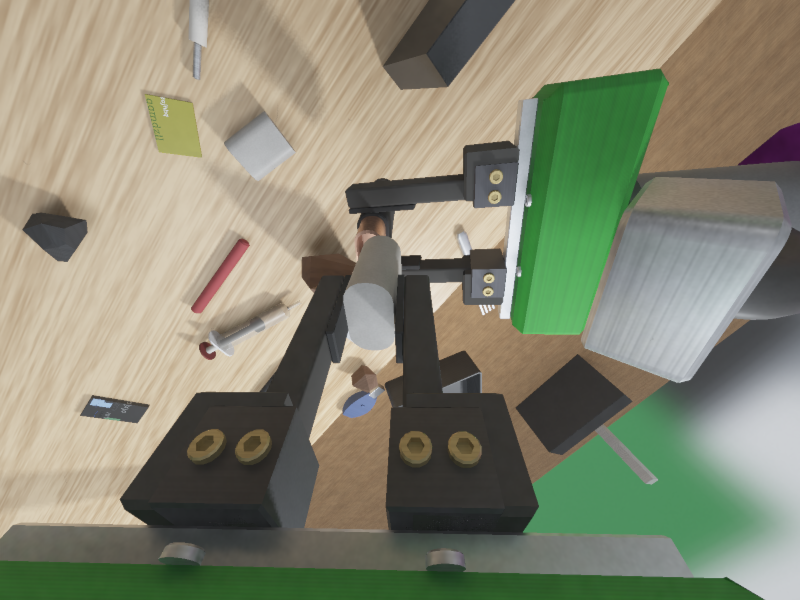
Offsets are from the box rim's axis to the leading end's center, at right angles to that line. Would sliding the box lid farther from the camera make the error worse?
No

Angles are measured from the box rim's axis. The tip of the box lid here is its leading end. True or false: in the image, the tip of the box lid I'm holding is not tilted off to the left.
True

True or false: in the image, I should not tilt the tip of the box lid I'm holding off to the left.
False

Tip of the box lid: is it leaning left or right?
Right.

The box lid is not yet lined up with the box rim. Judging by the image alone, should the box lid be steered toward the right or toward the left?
Toward the left

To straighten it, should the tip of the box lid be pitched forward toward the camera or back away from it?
The tip should be pitched back away from the camera.

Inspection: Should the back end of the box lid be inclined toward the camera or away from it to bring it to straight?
The back end should be inclined 2° toward the camera.

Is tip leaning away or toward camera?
toward
